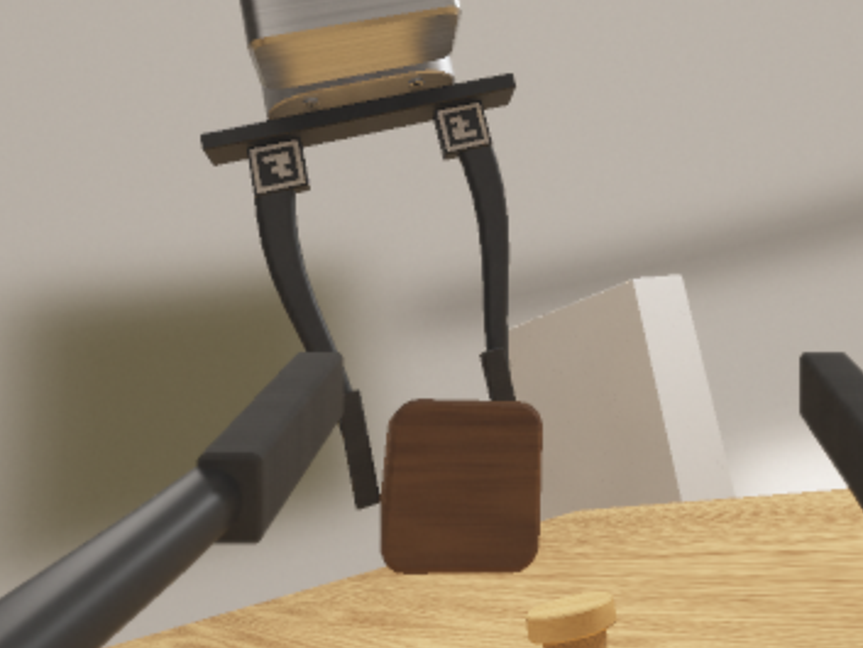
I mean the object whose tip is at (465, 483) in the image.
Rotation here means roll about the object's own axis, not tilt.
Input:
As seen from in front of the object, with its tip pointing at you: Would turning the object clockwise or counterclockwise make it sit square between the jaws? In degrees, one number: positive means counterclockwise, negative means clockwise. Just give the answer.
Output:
18
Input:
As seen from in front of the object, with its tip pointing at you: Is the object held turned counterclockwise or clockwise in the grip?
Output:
Clockwise
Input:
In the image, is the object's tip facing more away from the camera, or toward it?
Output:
Toward
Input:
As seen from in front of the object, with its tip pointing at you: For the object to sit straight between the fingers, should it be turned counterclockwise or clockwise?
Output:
Counterclockwise
